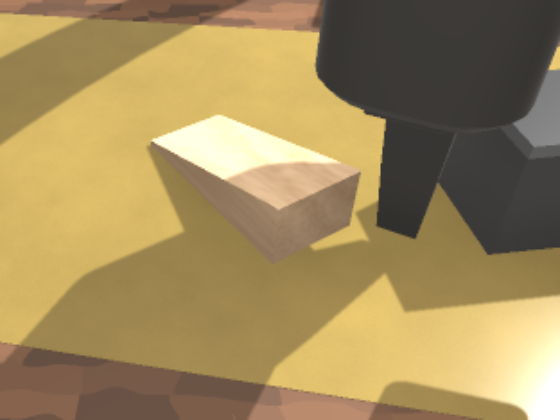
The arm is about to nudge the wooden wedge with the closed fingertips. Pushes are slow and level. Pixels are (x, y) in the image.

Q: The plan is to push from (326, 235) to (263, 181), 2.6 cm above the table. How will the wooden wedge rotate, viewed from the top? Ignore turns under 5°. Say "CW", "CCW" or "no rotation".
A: CW
